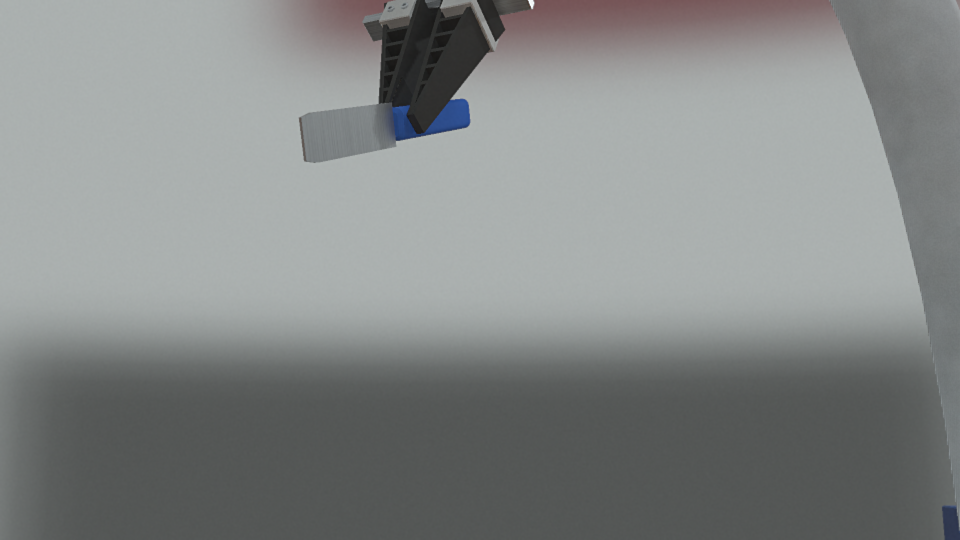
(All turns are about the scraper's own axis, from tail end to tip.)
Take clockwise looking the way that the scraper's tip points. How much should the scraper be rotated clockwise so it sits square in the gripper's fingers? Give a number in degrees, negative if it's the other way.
4

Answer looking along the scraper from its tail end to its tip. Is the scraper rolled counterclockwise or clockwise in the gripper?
Counterclockwise

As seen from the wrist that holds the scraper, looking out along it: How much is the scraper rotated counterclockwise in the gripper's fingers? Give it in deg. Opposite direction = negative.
4
